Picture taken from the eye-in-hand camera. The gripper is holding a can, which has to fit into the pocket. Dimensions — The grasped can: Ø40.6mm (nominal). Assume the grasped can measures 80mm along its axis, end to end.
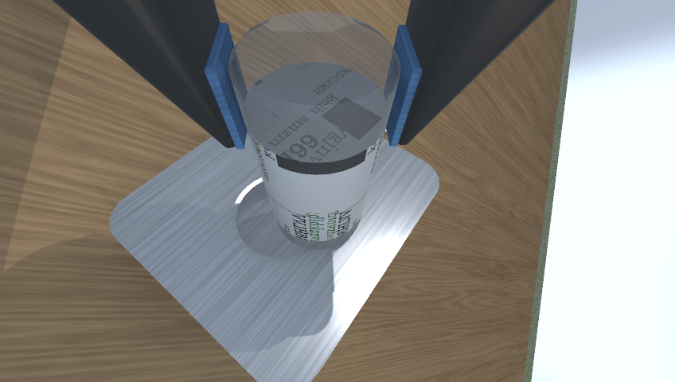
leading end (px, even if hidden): (318, 210)

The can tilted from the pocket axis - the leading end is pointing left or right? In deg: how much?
right, 1°
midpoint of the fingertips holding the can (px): (317, 125)

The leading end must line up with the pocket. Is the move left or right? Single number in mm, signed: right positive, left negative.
-17.1

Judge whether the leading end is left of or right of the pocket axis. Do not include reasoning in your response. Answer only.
right
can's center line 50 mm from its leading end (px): (317, 138)
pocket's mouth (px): (282, 212)
